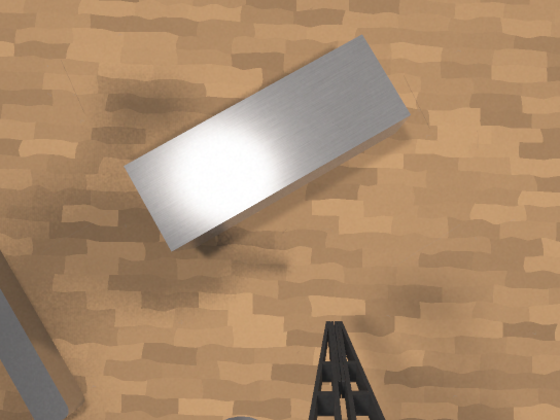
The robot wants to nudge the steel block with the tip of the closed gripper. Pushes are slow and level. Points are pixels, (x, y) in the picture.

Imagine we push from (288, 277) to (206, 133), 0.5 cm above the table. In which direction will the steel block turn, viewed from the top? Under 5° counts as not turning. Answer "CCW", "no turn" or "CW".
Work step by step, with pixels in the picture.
In the picture, it goes mostly up.
The center of mass is at (273, 147). Projected to the push's height, it's at (275, 152).
The push's line passes left of the center of mass.
Pushing up, left of the center of mass, turns it clockwise.
Answer: CW
